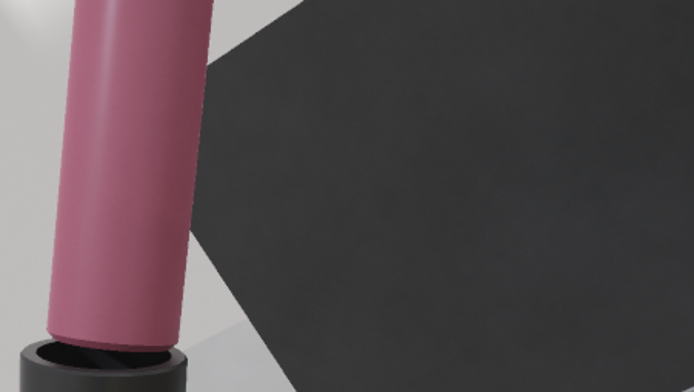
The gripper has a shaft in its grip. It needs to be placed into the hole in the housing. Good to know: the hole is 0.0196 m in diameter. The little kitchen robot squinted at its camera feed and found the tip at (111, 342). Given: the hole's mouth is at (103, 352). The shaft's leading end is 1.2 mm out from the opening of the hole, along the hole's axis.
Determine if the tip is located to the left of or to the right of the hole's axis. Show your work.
Tip at (111, 342), hole at (103, 352)
Gap along the axis ≈ 1.2 mm
Pushed straight in, it lands at (111, 350)
Its miss has a component of 7.5 px right
Scale that way ≈ 6.91 px/mm
Offset = 7.5 / 6.91 = 1.1 mm
Final answer: right
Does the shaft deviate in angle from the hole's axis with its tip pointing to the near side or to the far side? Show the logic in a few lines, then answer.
If it were straight, the shaft would be seen about 77° from end-on
It's seen about 83° from end-on
Its back end leans 83 - 77 = 6° to the far side, so its tip points to the near side
Final answer: near side
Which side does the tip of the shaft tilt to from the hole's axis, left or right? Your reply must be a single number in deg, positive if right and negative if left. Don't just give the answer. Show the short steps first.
Tip at (111, 342)
30 mm back along its center line: (131, 133)
If it were straight, that would be at (118, 132)
The difference has a component of 13.1 px right
At about 7.14 px/mm, that's 13.1 / 7.14 = 1.8 mm
Its back end leans asin(1.8 / 30) = 3° that way, so its tip points left
Final answer: -3
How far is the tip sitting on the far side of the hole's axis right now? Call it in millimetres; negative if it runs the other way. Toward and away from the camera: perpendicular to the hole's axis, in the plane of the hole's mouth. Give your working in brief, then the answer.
Tip at (111, 342), hole at (103, 352)
Gap along the axis ≈ 1.2 mm
Pushed straight in, it lands at (111, 350)
Its miss has a component of 2.5 px to the far side
Scale that way ≈ 1.57 px/mm
Offset = 2.5 / 1.57 = 1.6 mm
Final answer: 1.6
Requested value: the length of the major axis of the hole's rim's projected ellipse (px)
136
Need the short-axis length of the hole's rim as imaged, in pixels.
31
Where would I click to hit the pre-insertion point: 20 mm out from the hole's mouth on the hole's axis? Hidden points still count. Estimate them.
(108, 213)
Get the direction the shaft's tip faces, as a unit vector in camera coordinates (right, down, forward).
[-0.09, 0.99, 0.13]
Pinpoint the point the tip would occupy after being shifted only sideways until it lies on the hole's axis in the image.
(104, 345)
